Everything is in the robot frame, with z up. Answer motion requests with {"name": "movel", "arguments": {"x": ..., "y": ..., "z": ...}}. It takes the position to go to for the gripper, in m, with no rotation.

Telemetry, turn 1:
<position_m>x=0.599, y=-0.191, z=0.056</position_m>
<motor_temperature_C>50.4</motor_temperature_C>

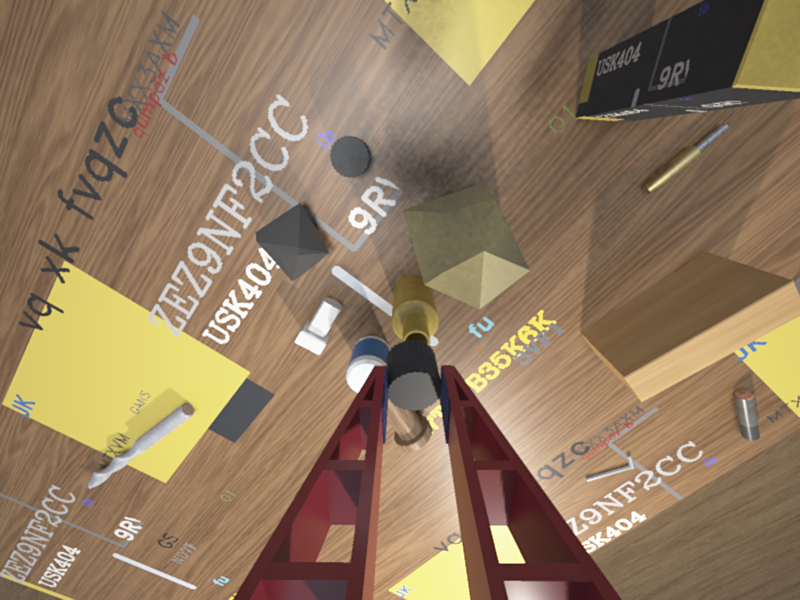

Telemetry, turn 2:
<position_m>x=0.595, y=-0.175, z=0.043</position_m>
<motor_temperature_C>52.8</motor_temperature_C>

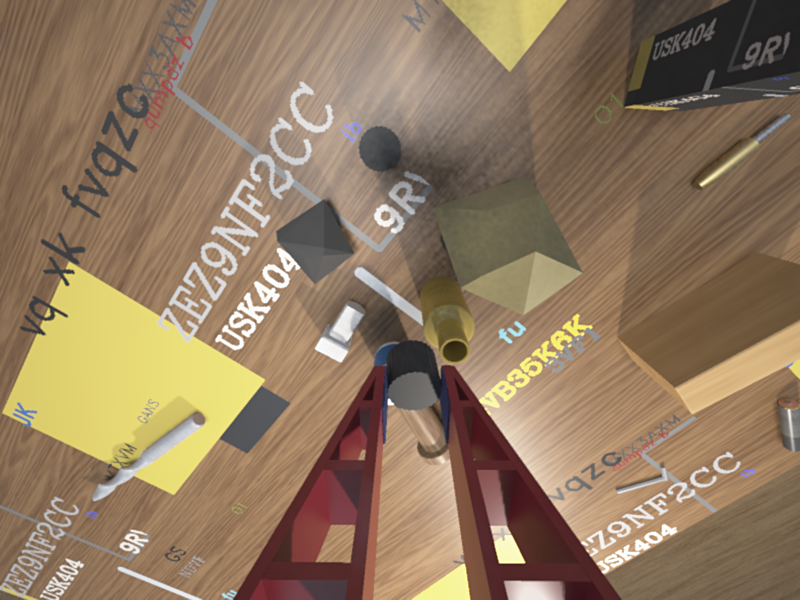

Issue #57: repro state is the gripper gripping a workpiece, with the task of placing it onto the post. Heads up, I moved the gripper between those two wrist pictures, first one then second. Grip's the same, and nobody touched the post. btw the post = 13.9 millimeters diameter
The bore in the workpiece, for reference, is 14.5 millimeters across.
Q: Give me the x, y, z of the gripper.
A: x=0.595, y=-0.175, z=0.043
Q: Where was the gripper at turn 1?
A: x=0.599, y=-0.191, z=0.056
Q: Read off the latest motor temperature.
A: 52.8 C
